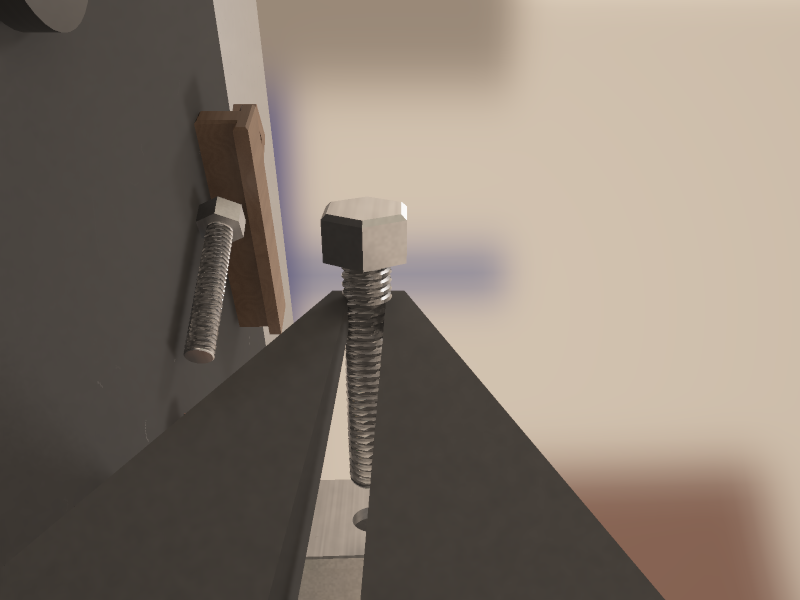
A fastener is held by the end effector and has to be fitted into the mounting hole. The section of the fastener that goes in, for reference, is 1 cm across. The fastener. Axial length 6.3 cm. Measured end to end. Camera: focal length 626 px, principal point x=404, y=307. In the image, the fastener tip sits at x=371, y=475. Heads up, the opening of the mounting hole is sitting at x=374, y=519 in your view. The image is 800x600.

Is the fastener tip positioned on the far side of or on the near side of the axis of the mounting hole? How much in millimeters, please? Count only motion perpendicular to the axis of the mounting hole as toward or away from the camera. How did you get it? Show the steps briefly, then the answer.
Tip at x=371, y=475, mounting hole at x=374, y=519
Gap along the axis ≈ 11.7 mm
Pushed straight in, it lands at x=372, y=520
Its miss has a component of 1.8 px to the near side
Scale that way ≈ 2.47 px/mm
Offset = 1.8 / 2.47 = 0.7 mm
=> 0.7 mm to the near side

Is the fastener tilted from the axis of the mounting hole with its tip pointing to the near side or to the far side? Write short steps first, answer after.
If it were straight, the fastener would be seen about 60° from end-on
It's seen about 50° from end-on
Its rear end leans 60 - 50 = 10° to the near side, so its tip points to the far side
=> far side
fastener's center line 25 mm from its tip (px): x=369, y=382
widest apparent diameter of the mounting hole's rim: 44 px
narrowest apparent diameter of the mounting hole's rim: 26 px
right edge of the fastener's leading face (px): x=392, y=475
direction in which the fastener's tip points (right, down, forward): [0.00, 0.90, 0.43]
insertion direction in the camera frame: [0.01, 0.97, 0.25]
